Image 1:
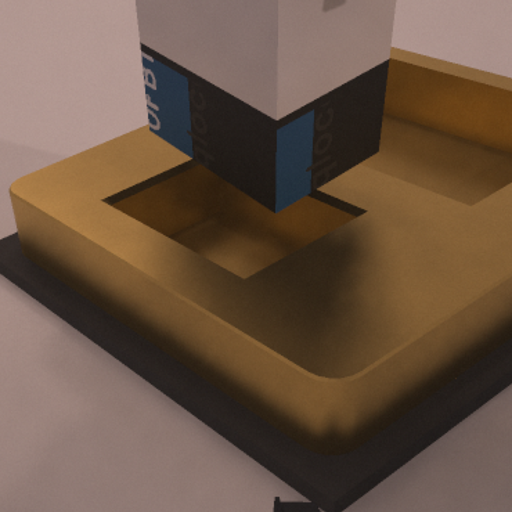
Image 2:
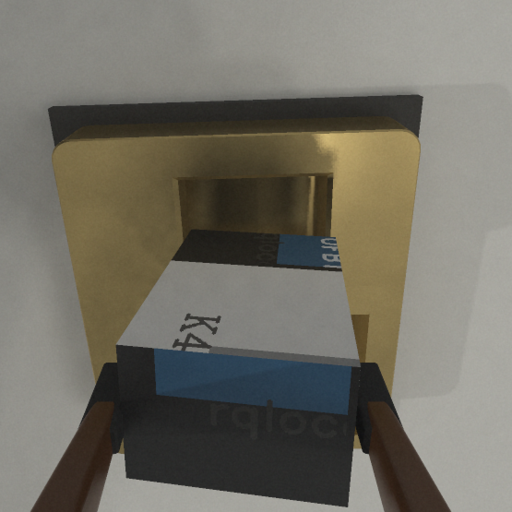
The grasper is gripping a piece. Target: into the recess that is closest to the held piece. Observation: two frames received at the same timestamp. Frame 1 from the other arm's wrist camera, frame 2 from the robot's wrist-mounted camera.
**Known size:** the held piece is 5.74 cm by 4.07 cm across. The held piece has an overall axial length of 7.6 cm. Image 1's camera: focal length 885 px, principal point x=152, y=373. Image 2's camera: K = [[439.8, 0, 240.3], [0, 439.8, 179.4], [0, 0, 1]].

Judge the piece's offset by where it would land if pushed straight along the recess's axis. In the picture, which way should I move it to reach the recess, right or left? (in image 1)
left
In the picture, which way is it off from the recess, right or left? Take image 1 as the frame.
right
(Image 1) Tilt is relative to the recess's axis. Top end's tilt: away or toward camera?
toward
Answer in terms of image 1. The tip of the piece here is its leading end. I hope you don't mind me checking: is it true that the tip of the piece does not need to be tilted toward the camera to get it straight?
No
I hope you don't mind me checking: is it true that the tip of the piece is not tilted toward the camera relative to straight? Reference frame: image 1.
Yes
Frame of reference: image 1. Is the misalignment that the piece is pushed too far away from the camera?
Yes
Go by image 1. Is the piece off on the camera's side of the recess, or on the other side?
the other side
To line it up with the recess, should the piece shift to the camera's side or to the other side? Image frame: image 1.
the camera's side
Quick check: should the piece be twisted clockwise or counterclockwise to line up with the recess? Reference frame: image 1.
counterclockwise
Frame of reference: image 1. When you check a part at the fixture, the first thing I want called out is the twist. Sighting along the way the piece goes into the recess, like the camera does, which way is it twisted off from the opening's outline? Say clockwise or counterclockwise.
clockwise
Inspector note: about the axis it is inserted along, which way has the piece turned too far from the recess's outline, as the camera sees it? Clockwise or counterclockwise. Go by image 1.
clockwise
